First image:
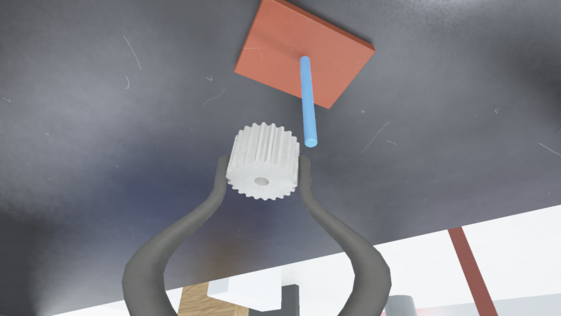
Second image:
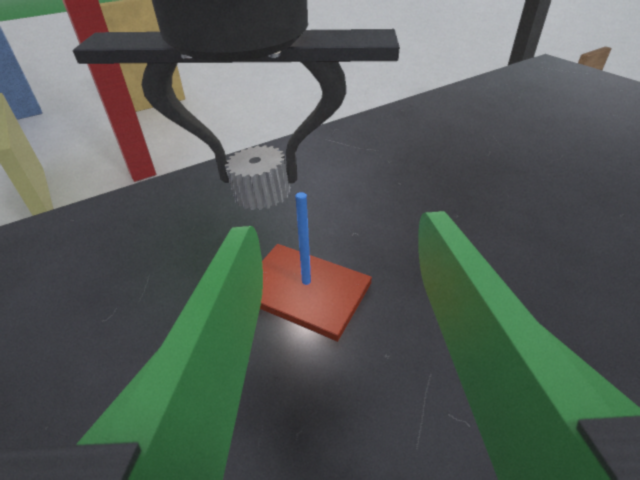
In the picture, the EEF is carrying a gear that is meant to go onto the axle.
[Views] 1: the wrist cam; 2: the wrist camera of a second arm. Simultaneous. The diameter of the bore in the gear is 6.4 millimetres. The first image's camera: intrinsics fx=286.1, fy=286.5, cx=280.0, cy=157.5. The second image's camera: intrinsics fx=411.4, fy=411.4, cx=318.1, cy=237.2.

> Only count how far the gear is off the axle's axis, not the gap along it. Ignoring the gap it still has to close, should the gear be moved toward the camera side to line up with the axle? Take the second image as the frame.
Yes
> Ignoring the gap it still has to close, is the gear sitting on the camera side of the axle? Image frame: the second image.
No
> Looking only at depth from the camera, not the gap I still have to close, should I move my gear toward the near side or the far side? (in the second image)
Toward the near side.
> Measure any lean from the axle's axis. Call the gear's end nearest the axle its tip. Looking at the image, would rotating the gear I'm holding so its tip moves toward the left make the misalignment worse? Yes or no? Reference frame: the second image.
No
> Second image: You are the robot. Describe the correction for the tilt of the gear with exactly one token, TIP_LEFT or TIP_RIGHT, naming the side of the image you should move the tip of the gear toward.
TIP_LEFT
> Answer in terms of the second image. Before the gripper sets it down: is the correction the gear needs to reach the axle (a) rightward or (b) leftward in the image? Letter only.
a
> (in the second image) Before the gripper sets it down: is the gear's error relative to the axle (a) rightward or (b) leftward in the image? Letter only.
b
